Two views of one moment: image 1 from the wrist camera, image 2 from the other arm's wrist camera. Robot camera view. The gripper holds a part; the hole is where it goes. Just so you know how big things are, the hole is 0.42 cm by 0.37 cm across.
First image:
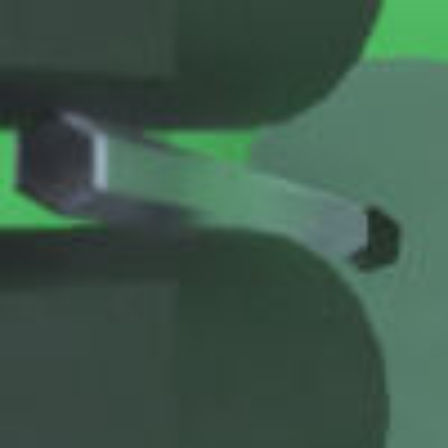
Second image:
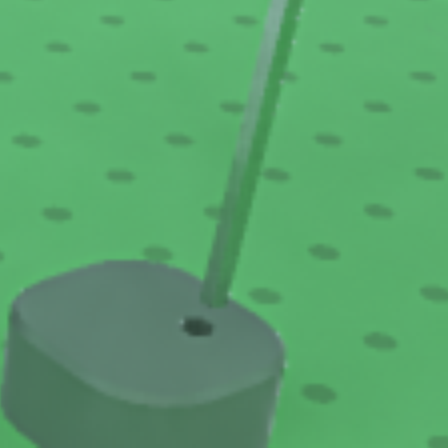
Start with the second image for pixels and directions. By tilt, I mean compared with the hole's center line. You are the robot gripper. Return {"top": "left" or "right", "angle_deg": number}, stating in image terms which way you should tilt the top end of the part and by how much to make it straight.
{"top": "left", "angle_deg": 3}
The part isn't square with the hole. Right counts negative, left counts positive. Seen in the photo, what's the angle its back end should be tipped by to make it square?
3°
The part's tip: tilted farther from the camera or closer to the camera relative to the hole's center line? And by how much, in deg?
5° farther
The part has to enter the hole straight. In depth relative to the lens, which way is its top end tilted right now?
Toward the lens
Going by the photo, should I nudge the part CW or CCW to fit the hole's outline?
Nudge it 9° CW.
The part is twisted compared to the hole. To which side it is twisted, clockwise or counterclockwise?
Counterclockwise
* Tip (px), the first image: [342, 228]
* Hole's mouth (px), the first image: [369, 239]
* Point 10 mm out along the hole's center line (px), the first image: [336, 250]
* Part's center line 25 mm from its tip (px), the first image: [262, 210]
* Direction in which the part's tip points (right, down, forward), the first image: [0.22, 0.06, 0.97]
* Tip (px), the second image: [213, 301]
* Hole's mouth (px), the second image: [196, 326]
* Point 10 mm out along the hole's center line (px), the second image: [211, 247]
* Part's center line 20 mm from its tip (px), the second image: [251, 144]
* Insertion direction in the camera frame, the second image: [-0.04, 0.81, 0.58]
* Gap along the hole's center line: 3.3 mm
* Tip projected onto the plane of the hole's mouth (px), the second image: [208, 326]
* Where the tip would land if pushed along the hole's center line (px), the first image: [353, 225]
